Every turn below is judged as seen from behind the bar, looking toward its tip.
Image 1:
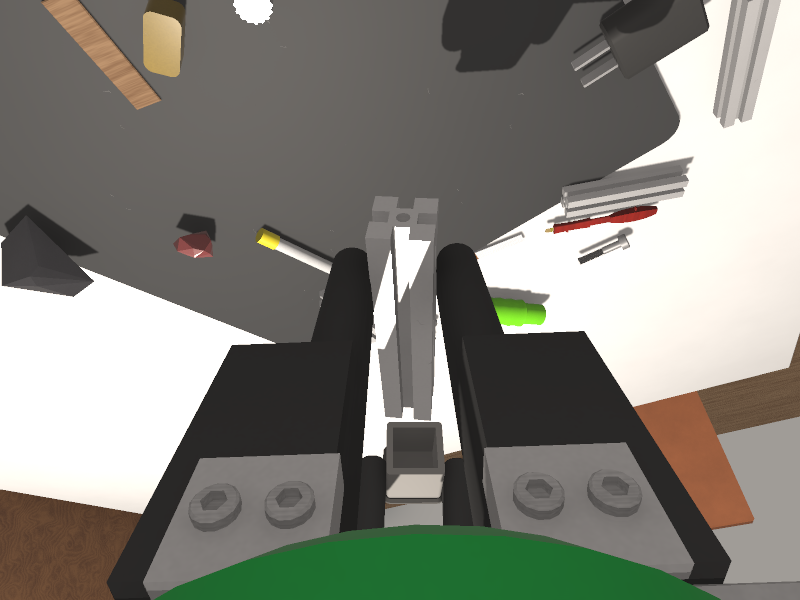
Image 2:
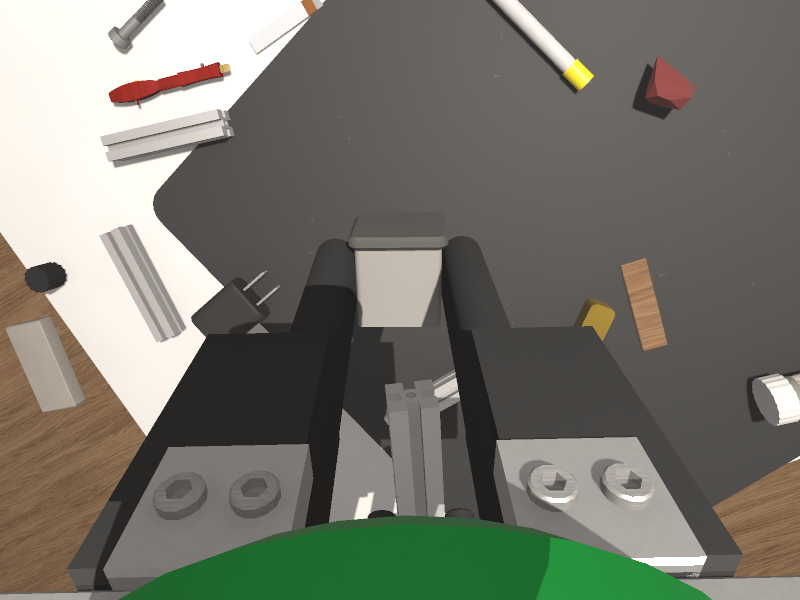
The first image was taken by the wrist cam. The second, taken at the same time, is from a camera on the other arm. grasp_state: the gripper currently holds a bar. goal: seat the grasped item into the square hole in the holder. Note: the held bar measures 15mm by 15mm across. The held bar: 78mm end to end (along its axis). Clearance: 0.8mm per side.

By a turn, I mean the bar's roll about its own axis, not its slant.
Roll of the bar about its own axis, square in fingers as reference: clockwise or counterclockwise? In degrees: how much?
clockwise, 8°
